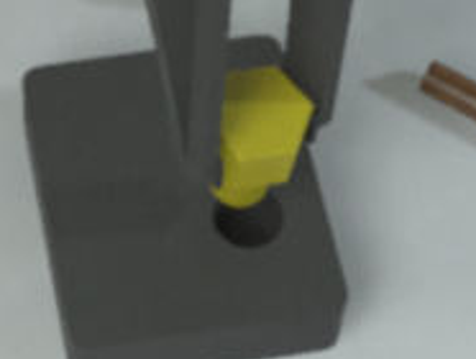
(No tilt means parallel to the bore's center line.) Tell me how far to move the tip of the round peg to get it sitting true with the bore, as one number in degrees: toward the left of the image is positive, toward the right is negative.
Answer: -4°

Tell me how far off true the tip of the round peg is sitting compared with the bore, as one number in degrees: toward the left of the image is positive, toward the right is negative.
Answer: 4°

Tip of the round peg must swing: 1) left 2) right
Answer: 2

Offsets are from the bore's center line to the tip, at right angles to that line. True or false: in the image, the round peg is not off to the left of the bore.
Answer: False

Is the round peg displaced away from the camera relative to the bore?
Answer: Yes

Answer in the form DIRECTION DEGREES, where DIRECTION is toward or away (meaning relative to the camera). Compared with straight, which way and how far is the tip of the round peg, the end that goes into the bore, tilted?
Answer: away 7
